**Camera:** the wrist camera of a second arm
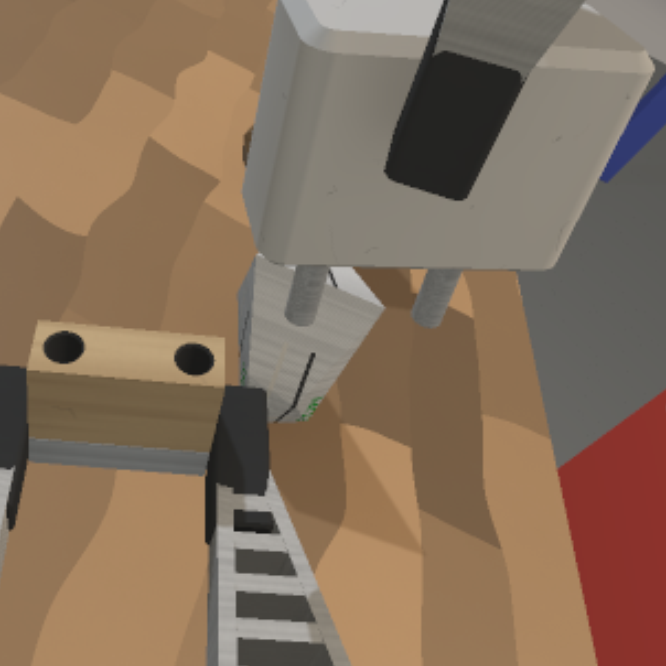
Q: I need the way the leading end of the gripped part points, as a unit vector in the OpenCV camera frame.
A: [-0.12, 0.81, 0.58]

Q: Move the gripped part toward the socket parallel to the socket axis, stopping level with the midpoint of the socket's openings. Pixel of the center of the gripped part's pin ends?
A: x=347, y=357

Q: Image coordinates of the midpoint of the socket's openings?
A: x=129, y=353

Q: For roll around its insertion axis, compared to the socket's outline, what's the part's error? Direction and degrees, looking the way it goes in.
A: Counterclockwise 6°

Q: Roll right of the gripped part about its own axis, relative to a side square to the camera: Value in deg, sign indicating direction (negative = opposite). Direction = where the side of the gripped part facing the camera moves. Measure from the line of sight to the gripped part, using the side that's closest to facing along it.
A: 29

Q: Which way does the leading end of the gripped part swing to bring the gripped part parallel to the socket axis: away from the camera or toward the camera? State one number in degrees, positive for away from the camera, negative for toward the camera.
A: 4

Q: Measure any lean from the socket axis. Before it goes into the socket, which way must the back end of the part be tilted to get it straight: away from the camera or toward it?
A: The back end must be tilted 4° toward the camera.

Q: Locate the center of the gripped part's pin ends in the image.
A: x=362, y=318

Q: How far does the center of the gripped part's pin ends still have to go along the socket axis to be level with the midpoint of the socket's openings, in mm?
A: 9 mm

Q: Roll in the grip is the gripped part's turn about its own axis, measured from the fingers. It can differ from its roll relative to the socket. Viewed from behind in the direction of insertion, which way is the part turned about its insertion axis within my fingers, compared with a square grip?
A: Anticlockwise

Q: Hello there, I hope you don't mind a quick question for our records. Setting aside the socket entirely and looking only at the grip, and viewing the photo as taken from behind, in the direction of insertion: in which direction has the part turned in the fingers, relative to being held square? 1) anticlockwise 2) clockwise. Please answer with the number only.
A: 1

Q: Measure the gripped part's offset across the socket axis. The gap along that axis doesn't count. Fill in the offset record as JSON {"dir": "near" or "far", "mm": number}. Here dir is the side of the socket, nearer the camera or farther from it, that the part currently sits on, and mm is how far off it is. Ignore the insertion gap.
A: {"dir": "far", "mm": 10}

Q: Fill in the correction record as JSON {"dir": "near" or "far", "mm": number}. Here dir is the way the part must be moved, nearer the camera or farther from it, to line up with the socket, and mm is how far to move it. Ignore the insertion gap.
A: {"dir": "near", "mm": 10}

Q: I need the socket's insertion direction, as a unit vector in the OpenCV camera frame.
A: [-0.12, 0.77, 0.63]

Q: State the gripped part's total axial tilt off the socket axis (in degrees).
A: 4 degrees
